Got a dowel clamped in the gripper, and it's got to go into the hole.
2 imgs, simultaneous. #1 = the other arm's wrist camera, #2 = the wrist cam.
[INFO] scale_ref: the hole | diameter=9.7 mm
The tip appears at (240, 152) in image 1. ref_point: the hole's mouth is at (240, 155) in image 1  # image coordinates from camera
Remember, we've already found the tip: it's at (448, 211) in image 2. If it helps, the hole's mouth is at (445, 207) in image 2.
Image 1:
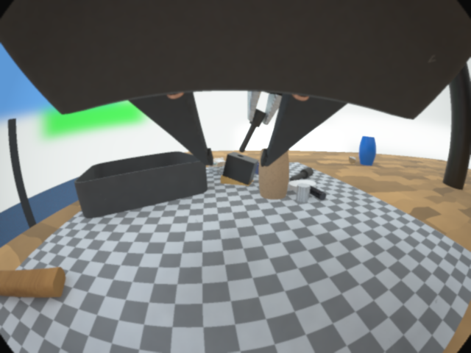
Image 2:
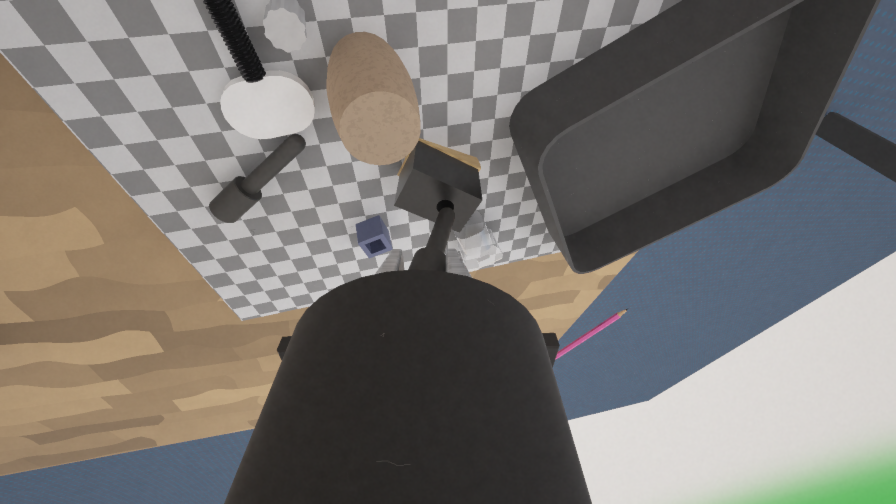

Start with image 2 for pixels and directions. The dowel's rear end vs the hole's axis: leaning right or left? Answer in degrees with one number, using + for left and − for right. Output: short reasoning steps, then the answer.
Tip at (448, 211)
30 mm back along its center line: (436, 244)
If it were straight, that would be at (448, 249)
The difference has a component of 11.6 px left
At about 2.14 px/mm, that's 11.6 / 2.14 = 5.4 mm
Its rear end leans asin(5.4 / 30) = 10° that way, so its tip points right
=> 10

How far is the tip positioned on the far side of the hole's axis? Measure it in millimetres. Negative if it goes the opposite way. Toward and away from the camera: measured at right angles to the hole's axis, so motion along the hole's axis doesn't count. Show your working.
Image 2: tip at (448, 211), hole at (445, 207)
Image 1: tip at (240, 152), hole at (240, 155)
Let g be the gap along the axis, d the offset away from image 2's camera, and s the offset to the right in image 2
s ≈ 1.5 mm
In image 2 it looks 2.4 mm out along the axis: 0.57 g + 0.82 d - 0.01 s = 2.4
In image 1 it looks 5.4 mm out along the axis: 0.97 g + 0.23 d - 0.05 s = 5.4
Solving: g = 5.9 mm, d = -1.2 mm
=> -1.2

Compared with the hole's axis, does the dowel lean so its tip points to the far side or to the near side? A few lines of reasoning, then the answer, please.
If it were straight, the dowel would be seen about 36° from end-on
It's seen about 32° from end-on
Its rear end leans 36 - 32 = 4° to the near side, so its tip points to the far side
=> Far side

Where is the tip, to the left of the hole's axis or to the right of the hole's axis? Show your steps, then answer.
Tip at (448, 211), hole at (445, 207)
Gap along the axis ≈ 5.9 mm
Pushed straight in, it lands at (448, 205)
Its miss has a component of 2.8 px right
Scale that way ≈ 1.83 px/mm
Offset = 2.8 / 1.83 = 1.5 mm
=> Right
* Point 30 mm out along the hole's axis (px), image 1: (245, 136)
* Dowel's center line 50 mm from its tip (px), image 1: (256, 120)
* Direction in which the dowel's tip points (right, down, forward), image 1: [-0.42, 0.82, 0.39]
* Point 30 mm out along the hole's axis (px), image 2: (445, 242)
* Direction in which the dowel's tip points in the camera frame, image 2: [0.18, -0.59, 0.79]
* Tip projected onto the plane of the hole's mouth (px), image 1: (239, 156)

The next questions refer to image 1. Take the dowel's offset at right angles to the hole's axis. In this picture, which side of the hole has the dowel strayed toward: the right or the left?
It has strayed toward the left.

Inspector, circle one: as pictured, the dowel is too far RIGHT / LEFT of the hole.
Left

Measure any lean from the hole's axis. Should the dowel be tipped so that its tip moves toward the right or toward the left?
Its tip should move toward the right.

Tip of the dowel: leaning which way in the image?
Left
